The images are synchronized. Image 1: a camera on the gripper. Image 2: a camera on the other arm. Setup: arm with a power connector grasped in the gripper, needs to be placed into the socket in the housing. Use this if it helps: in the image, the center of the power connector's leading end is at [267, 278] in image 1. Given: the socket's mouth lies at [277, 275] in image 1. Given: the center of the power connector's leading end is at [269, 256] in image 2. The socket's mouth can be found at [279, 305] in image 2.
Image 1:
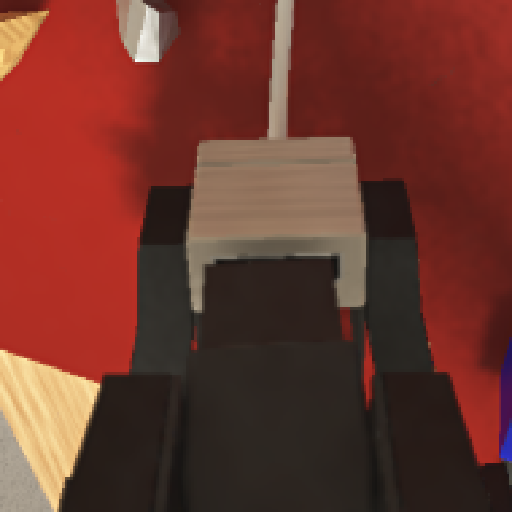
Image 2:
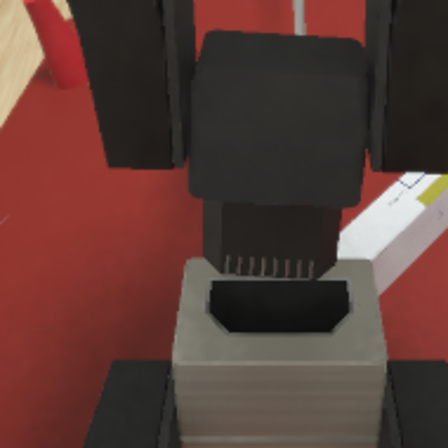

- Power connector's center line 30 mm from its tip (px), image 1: [278, 485]
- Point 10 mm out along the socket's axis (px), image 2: [279, 256]
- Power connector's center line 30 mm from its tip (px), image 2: [280, 90]
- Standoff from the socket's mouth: 4.4 mm
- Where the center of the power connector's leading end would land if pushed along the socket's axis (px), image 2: [269, 277]
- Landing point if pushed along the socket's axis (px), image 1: [267, 254]

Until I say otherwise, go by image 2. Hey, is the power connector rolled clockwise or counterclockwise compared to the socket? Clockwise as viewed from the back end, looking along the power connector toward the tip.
Clockwise

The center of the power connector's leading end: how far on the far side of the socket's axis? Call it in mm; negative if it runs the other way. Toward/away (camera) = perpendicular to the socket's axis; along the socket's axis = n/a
4.8

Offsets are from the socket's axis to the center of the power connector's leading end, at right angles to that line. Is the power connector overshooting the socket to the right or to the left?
left

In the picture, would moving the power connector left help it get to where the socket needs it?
No

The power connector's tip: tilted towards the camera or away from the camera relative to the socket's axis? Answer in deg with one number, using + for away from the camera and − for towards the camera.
-2

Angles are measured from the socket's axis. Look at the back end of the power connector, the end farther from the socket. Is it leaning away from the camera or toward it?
Away

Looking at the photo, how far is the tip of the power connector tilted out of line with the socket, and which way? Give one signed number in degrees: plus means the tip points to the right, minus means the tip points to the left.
-3°

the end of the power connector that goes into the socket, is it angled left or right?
left

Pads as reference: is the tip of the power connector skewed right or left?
Left

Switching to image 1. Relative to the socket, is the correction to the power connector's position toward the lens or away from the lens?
Away from the lens

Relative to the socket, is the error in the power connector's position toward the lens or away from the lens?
Toward the lens
